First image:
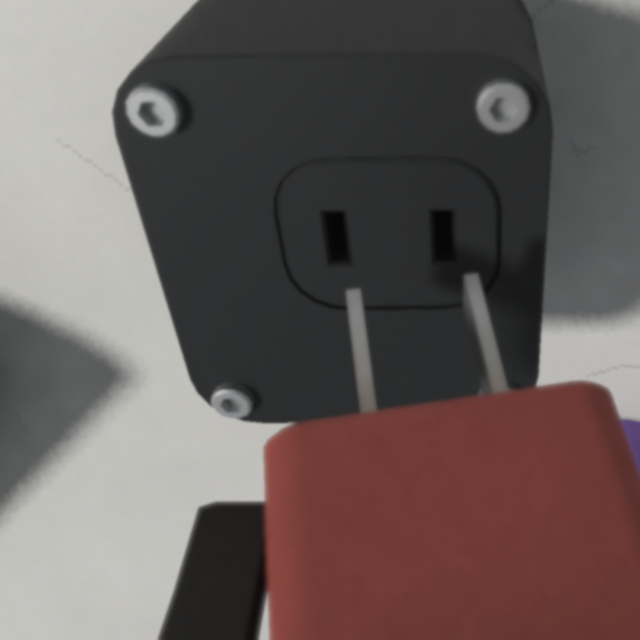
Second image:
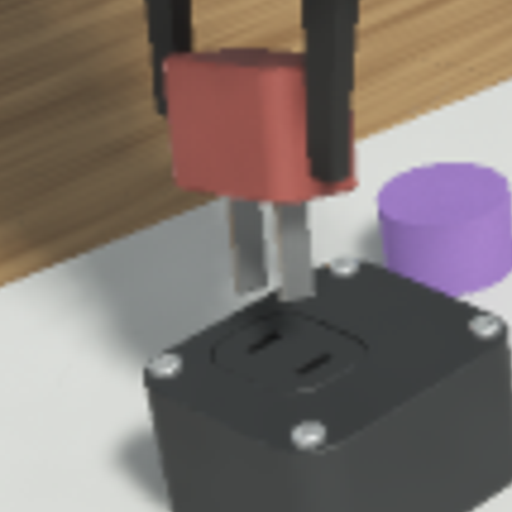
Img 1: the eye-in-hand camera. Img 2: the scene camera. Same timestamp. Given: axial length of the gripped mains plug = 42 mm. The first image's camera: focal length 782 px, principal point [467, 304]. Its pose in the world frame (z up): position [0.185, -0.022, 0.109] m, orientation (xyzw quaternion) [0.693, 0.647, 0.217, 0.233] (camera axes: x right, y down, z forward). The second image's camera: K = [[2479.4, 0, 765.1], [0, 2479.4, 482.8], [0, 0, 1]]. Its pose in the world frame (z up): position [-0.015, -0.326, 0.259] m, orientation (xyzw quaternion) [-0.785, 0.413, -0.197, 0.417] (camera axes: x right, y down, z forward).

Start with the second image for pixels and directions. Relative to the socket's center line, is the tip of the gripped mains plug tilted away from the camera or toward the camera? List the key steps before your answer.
If it were straight, the gripped mains plug would be seen about 60° from end-on
It's seen about 78° from end-on
Its back end leans 78 - 60 = 18° away from the camera, so its tip points toward the camera
=> Toward

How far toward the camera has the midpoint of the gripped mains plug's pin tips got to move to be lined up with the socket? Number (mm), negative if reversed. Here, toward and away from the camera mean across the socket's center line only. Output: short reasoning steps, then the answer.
The second image: tip at [274, 295], socket at [288, 352]
The first image: tip at [412, 297], socket at [390, 238]
Let g be the gap along the axis, d the offset away from the second image's camera, and s the offset to the right in the second image
s ≈ -0.7 mm
In the second image it looks 10.1 mm out along the axis: 0.86 g + 0.51 d = 10.1
In the first image it looks 3.4 mm across the axis (right is positive): 0.9 d - 0.44 s = 3.4
Solving: g = 9.7 mm, d = 3.4 mm
=> +3.4

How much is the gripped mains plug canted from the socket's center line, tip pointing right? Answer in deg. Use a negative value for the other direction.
-5

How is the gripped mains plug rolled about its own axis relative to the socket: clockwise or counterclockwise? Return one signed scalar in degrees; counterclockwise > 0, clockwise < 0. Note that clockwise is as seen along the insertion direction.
-1

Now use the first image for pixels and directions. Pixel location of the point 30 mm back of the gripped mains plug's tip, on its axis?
[462, 561]

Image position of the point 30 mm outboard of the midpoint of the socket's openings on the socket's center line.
[363, 420]

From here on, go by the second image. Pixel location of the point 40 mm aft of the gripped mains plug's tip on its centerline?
[256, 66]

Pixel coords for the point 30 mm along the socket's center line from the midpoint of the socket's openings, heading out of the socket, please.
[262, 202]

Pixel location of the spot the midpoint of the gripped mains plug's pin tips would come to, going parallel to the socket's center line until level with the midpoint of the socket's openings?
[282, 342]

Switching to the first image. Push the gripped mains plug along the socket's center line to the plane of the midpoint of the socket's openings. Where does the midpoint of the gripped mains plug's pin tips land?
[417, 249]

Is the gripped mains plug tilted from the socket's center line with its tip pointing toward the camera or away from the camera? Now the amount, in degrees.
Toward, 13 deg

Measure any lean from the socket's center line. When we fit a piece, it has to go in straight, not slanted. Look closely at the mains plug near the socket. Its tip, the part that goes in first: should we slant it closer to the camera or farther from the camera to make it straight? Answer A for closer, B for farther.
B

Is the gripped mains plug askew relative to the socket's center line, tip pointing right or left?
Left

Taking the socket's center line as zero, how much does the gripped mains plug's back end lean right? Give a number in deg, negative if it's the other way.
+13
